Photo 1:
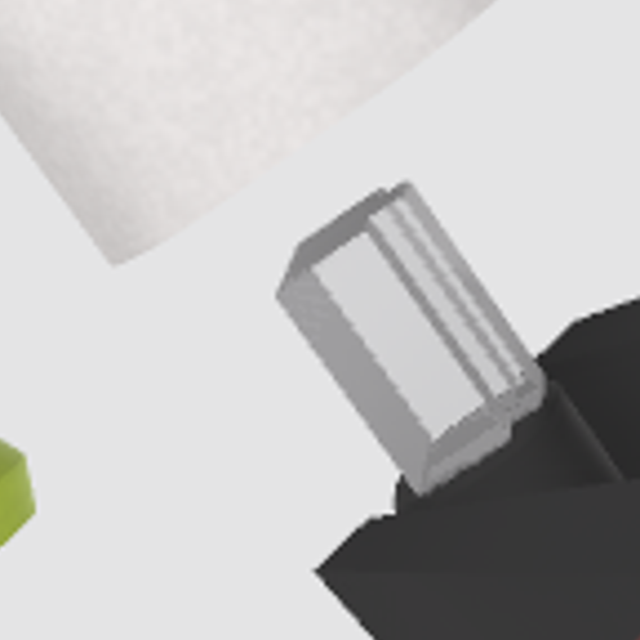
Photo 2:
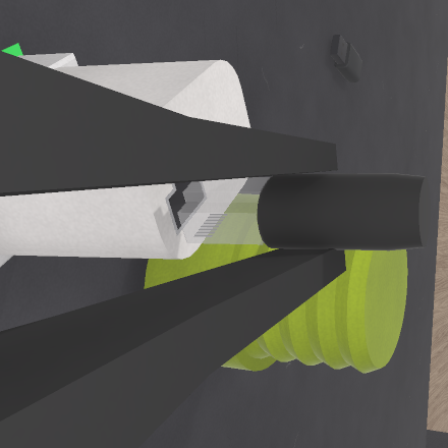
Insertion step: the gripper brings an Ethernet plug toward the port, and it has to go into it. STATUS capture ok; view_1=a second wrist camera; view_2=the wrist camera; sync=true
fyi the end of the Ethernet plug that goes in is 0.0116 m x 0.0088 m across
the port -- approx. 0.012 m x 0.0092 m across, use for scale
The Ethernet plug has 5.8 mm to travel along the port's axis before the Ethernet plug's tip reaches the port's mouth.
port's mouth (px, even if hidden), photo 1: [260, 150]
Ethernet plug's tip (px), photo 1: [329, 238]
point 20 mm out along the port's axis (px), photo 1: [444, 411]
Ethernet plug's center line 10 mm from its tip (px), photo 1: [424, 373]
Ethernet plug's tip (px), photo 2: [195, 210]
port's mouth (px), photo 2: [187, 198]
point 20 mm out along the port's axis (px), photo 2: [282, 198]
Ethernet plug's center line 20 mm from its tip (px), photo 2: [298, 210]
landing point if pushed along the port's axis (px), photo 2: [167, 209]
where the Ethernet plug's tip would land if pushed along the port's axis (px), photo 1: [272, 157]
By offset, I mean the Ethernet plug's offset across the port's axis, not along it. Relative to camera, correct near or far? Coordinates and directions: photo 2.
Far
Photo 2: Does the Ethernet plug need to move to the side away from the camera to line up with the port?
Yes
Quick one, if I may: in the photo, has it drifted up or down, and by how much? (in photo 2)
Down, 2.2 mm
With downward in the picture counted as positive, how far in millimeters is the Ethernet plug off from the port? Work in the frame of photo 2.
+2.2 mm
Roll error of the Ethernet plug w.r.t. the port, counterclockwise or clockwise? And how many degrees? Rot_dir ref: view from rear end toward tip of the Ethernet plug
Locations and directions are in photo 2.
0°
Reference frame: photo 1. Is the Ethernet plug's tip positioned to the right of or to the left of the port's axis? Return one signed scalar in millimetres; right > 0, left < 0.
+0.3
